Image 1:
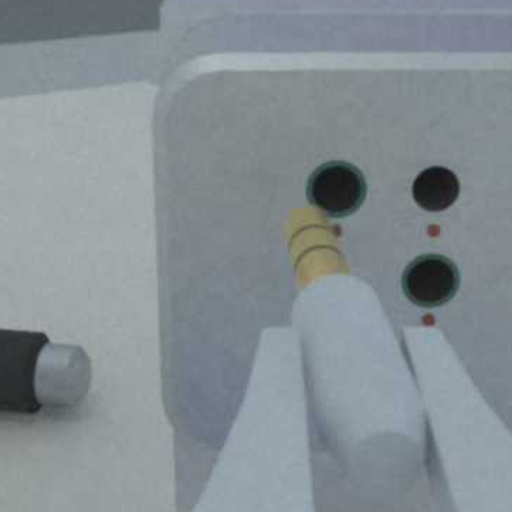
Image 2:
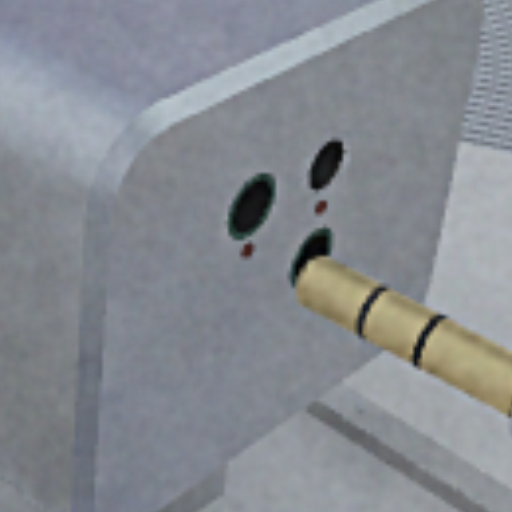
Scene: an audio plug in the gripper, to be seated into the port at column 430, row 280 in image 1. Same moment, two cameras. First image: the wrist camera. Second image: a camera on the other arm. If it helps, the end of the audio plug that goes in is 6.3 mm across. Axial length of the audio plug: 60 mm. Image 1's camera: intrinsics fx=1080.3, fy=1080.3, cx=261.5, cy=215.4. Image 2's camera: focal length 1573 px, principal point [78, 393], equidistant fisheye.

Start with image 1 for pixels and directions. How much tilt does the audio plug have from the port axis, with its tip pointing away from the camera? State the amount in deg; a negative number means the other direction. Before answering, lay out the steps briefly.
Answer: Tip at [305, 225]
50 mm back along its center line: [366, 406]
If it were straight, that would be at [334, 415]
The difference has a component of 0.2 px away from the camera
At about 9.83 px/mm, that's 0.2 / 9.83 = 0.0 mm
Its rear end leans asin(0.0 / 50) = 0° that way
=> 0
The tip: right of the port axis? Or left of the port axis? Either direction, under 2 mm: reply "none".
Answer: left
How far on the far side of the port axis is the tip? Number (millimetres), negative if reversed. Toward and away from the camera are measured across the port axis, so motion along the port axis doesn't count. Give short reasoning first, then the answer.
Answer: Image 1: tip at [305, 225], port at [430, 280]
Image 2: tip at [306, 277], port at [311, 257]
Let g be the gap along the axis, d the offset away from image 1's camera, and s the offset to the right in image 1
s ≈ -14.6 mm
In image 1 it looks -13.0 mm out along the axis: 0.42 g + 0.9 d + 0.1 s = -13.0
In image 2 it looks 0.6 mm out along the axis: 0.89 g + 0.38 d + 0.24 s = 0.6
Solving: g = 12.6 mm, d = -18.7 mm
=> -18.7
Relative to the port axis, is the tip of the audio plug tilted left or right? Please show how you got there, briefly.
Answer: Tip at [305, 225]
50 mm back along its center line: [366, 406]
If it were straight, that would be at [334, 415]
The difference has a component of 32.7 px right
At about 11.11 px/mm, that's 32.7 / 11.11 = 2.9 mm
Its rear end leans asin(2.9 / 50) = 3° that way, so its tip points left
=> left
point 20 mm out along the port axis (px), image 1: [455, 340]
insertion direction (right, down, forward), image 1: [-0.01, -0.33, 0.94]
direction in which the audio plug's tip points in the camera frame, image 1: [-0.07, -0.32, 0.95]
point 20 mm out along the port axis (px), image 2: [435, 329]
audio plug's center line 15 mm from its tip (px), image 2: [416, 334]
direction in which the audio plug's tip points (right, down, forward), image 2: [-0.74, -0.45, 0.50]
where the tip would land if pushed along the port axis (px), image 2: [223, 228]
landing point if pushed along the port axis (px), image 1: [301, 195]
